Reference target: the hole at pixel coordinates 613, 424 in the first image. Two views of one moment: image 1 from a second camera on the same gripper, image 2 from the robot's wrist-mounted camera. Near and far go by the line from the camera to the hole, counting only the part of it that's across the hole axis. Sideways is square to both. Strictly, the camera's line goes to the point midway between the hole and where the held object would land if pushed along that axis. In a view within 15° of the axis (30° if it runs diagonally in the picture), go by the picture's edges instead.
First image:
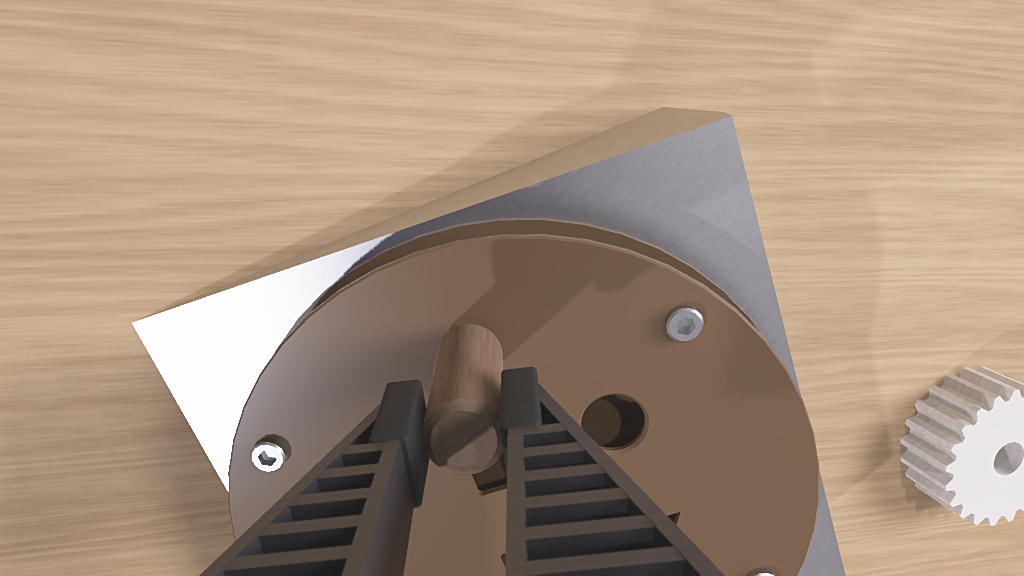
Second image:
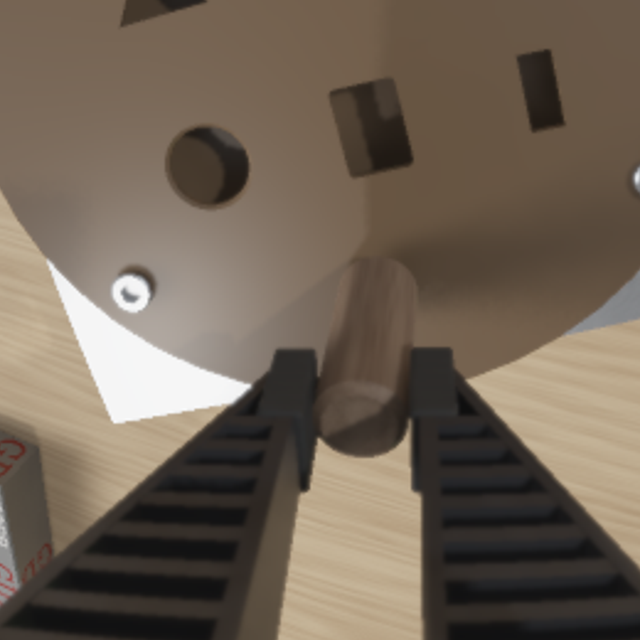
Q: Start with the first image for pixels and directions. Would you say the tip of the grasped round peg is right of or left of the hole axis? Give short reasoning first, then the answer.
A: Tip at x=470, y=352, hole at x=613, y=424
Gap along the axis ≈ 1.5 mm
Pushed straight in, it lands at x=470, y=349
Its miss has a component of 136.0 px left
Scale that way ≈ 5.19 px/mm
Offset = 136.0 / 5.19 = 26.2 mm
Final answer: left
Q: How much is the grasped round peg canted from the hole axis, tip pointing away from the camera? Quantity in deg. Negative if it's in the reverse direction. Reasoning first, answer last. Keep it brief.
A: If it were straight, the grasped round peg would be seen about 25° from end-on
It's seen about 21° from end-on
Its tail end leans 25 - 21 = 4° toward the camera, so its tip points away from the camera
Final answer: 4
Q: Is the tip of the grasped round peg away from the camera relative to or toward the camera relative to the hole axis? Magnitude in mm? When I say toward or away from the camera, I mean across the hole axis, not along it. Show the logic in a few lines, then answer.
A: The first image: tip at x=470, y=352, hole at x=613, y=424
The second image: tip at x=378, y=287, hole at x=208, y=167
Let g be the gap along the axis, d the offset away from the first image's camera, and s the offset to the right in the first image
s ≈ -26.2 mm
In the first image it looks -18.7 mm out along the axis: 0.52 g + 0.84 d + 0.14 s = -18.7
In the second image it looks -0.6 mm out along the axis: 0.36 g - 0.74 d + 0.57 s = -0.6
Solving: g = 1.3 mm, d = -18.7 mm
Final answer: toward, 18.7 mm
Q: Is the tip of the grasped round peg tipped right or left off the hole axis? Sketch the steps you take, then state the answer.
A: Tip at x=470, y=352
30 mm back along its center line: x=465, y=423
If it were straight, that would be at x=460, y=437
The difference has a component of 6.4 px right
At about 6.64 px/mm, that's 6.4 / 6.64 = 1.0 mm
Its tail end leans asin(1.0 / 30) = 2° that way, so its tip points left
Final answer: left
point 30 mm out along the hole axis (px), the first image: x=637, y=521
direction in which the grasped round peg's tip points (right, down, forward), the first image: [-0.03, -0.27, 0.96]
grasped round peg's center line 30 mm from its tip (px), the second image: x=363, y=399
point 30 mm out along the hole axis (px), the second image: x=157, y=238
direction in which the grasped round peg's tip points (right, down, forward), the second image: [0.03, -0.44, 0.90]
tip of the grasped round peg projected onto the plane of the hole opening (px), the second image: x=379, y=283
